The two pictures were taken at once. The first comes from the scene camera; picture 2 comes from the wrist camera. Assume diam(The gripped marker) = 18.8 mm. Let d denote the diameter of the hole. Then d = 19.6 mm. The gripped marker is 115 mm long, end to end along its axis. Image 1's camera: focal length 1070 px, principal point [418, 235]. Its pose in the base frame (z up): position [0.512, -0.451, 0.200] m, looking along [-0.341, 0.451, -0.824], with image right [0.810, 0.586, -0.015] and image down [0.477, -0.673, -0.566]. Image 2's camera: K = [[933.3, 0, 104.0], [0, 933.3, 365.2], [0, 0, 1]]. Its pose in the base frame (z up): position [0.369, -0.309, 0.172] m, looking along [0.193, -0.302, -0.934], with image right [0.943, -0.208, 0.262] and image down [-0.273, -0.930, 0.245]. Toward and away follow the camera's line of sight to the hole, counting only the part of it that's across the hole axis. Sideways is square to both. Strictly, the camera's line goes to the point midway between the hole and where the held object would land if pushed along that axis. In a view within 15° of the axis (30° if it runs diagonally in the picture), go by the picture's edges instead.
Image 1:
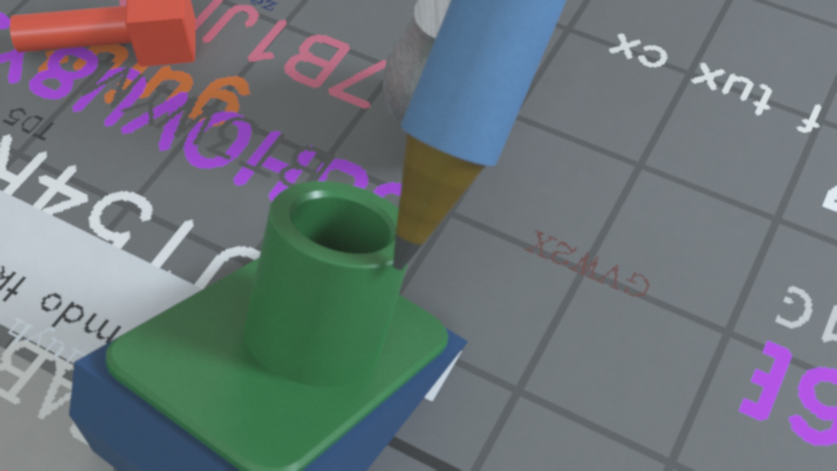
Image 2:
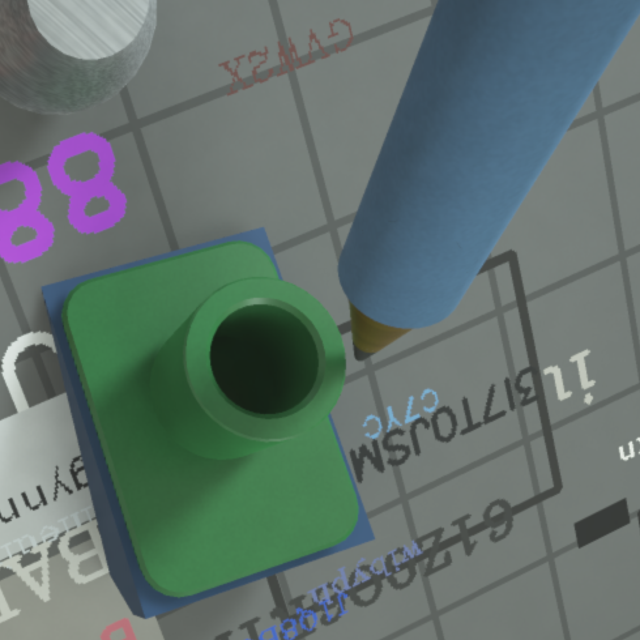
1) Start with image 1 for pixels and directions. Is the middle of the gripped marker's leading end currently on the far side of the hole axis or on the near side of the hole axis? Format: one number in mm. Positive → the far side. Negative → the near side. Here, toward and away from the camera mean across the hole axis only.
-11
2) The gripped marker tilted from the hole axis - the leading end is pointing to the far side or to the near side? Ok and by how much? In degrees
Near side, 17.6 degrees
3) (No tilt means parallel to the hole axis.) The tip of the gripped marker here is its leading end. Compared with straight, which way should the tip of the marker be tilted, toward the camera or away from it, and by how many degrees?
Away from the camera, 17.6°
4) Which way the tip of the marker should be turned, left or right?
It should be turned to the right.
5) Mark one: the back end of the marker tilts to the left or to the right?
right
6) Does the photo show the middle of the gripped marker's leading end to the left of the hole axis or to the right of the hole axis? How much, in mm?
Right, 12 mm
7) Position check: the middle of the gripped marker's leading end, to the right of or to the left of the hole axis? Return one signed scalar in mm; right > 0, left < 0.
12
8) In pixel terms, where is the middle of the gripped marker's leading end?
[397, 268]
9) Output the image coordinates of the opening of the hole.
[343, 221]
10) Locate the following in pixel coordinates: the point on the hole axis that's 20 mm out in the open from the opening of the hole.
[366, 133]
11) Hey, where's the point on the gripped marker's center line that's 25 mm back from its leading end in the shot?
[447, 146]
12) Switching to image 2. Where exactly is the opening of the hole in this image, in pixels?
[266, 357]
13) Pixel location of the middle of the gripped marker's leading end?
[359, 356]
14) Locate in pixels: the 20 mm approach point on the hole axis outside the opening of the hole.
[306, 330]
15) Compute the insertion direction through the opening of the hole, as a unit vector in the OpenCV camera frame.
[-0.14, 0.20, 0.97]
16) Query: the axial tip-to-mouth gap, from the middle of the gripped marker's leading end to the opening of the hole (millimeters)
0 mm
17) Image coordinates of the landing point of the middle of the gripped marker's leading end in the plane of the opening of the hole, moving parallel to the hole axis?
[358, 357]
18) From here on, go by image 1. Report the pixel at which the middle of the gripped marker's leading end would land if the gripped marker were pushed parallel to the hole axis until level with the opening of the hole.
[396, 269]
